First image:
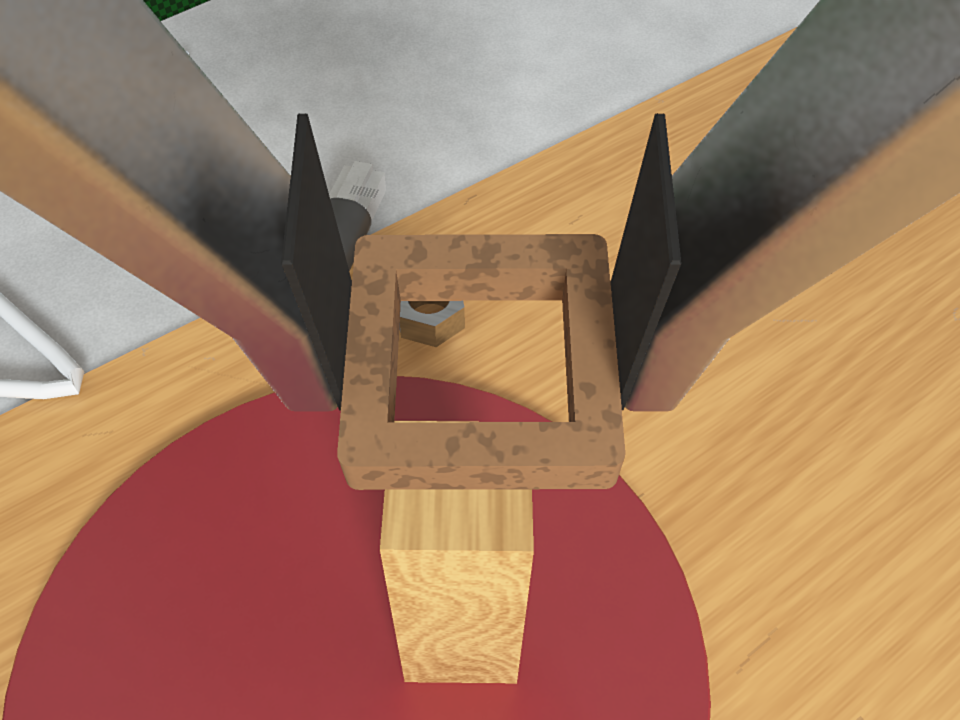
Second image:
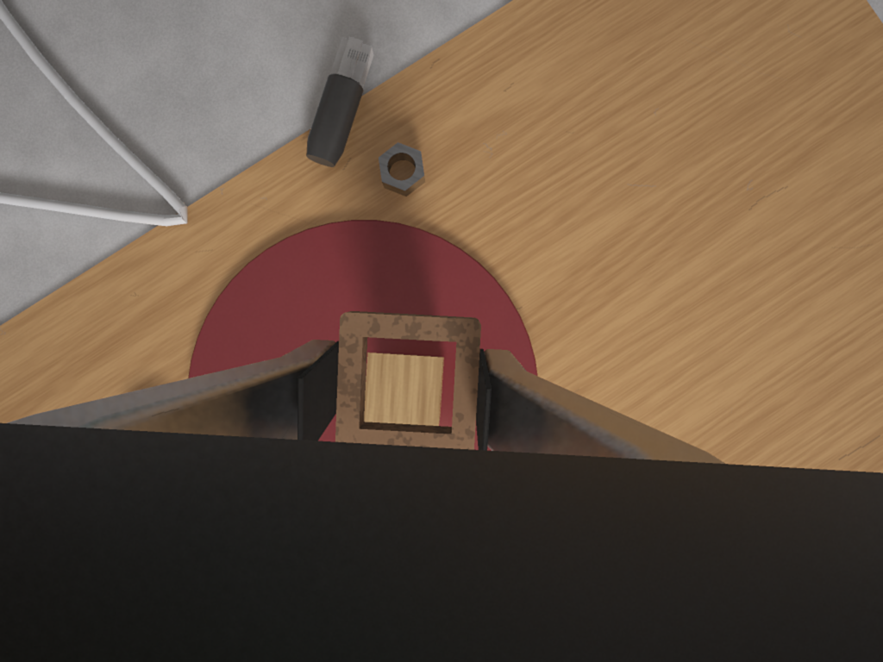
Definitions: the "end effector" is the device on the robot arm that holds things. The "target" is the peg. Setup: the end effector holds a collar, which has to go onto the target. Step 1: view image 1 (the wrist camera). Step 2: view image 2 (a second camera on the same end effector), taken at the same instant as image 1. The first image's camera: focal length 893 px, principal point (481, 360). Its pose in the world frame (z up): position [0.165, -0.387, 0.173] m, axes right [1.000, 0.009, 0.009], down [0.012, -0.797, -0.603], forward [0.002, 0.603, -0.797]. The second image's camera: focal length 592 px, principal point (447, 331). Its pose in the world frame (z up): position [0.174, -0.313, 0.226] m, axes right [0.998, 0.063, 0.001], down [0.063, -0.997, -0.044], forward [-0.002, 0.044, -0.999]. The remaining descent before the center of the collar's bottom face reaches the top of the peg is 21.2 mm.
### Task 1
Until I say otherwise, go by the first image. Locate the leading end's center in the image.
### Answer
(481, 371)

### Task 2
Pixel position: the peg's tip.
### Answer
(458, 482)

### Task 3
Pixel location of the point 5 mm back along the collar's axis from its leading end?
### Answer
(481, 351)

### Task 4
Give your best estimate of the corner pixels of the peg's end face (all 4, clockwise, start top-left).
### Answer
(390, 420), (529, 422), (533, 551), (379, 549)

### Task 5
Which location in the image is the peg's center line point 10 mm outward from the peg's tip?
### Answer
(457, 446)

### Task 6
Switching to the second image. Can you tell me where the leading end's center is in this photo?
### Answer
(410, 380)

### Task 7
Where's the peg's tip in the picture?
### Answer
(402, 392)

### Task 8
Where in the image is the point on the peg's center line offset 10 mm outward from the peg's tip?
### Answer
(399, 394)

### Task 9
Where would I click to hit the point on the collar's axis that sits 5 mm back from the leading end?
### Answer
(408, 384)

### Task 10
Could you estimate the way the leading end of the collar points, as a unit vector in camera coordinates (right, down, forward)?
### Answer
[0.02, -0.08, 1.00]

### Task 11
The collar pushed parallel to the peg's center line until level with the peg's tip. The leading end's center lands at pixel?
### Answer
(414, 377)

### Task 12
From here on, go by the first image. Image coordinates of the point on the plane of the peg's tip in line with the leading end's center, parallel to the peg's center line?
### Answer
(480, 456)

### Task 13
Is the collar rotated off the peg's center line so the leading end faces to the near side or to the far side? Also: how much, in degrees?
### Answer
far side, 7°

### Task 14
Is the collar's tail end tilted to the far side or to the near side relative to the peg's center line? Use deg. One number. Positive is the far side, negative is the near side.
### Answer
-7

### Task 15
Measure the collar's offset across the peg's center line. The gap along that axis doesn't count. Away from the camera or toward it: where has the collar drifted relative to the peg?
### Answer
Away from it

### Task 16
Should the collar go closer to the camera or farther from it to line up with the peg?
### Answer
Closer

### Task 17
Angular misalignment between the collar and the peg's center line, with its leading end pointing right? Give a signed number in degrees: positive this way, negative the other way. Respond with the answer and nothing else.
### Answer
1

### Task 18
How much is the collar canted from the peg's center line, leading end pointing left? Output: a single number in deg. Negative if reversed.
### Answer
-1

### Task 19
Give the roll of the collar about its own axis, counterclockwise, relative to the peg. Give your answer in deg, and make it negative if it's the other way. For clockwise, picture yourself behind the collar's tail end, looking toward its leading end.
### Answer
1

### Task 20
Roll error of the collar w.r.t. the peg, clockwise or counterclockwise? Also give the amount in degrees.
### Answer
counterclockwise, 1°

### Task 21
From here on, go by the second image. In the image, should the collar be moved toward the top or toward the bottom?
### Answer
Bottom
